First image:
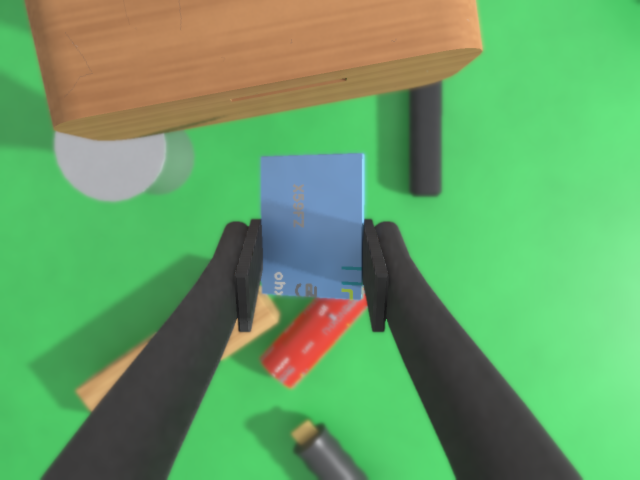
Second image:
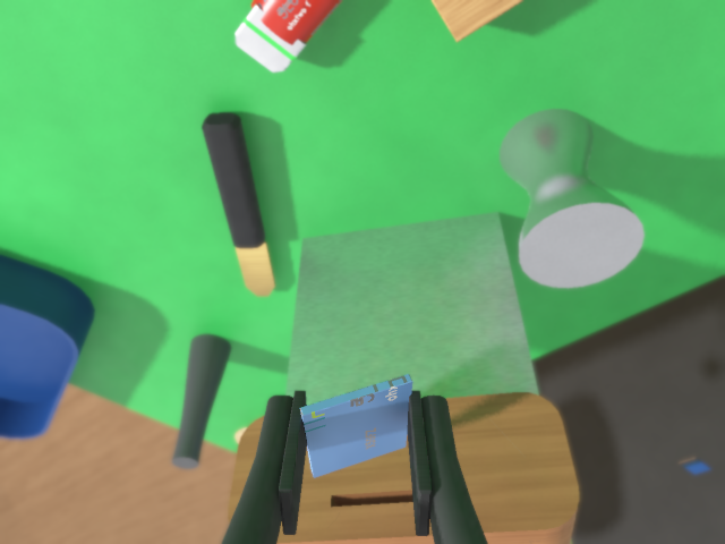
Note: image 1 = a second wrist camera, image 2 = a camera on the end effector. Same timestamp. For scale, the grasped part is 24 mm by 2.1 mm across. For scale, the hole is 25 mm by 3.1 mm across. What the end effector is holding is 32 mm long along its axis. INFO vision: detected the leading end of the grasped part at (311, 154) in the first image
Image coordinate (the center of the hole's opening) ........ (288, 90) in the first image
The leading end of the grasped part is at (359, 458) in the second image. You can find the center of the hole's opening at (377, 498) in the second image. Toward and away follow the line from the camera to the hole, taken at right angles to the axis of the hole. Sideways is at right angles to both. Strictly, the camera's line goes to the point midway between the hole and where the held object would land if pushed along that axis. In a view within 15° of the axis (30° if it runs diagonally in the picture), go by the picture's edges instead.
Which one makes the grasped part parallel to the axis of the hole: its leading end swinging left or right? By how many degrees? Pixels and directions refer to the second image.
right, 9 deg
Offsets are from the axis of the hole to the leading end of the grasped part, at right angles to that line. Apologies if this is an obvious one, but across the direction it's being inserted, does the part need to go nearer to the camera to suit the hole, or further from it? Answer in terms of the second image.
nearer
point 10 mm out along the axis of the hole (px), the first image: (297, 137)
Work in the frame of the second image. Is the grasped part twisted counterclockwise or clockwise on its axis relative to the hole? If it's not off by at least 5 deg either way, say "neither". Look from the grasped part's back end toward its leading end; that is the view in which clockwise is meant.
counterclockwise
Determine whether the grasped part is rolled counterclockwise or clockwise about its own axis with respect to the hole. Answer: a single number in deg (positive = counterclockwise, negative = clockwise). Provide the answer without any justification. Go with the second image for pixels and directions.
20
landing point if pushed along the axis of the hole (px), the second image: (369, 481)
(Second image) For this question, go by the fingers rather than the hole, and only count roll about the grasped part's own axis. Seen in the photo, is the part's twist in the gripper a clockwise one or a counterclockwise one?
It's a counterclockwise twist.
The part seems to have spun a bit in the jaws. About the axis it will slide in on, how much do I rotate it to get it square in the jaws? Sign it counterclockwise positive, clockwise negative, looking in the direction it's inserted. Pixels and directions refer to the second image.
-20°
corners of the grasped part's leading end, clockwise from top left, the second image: (311, 470), (402, 439), (405, 447), (313, 478)
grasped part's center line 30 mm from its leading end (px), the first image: (311, 287)
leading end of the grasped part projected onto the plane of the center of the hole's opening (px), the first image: (299, 92)
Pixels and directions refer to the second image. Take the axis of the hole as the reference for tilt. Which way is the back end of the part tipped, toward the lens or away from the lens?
Toward the lens
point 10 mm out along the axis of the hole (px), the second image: (371, 482)
